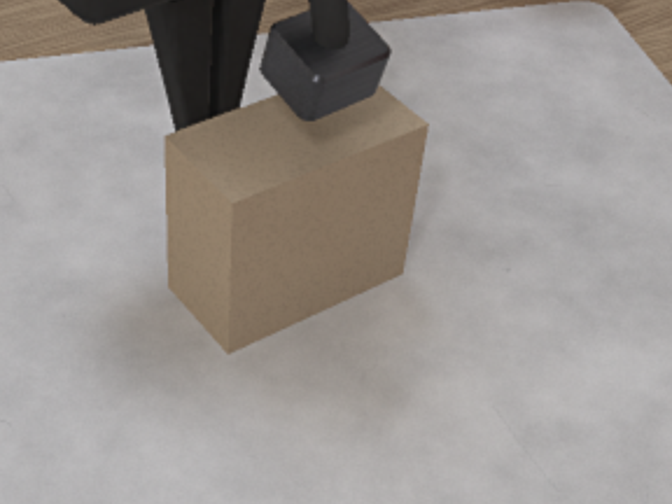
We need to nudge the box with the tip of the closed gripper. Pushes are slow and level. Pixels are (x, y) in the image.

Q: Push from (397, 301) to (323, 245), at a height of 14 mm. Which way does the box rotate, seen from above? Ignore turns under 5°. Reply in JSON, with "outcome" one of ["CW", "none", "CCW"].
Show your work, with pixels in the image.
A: In the image, it goes mostly left.
The center of mass is at (291, 209). Projected to the push's height, it's at (288, 257).
The push's line passes above the center of mass.
Pushing left, above the center of mass, turns it counterclockwise.
Answer: {"outcome": "CCW"}
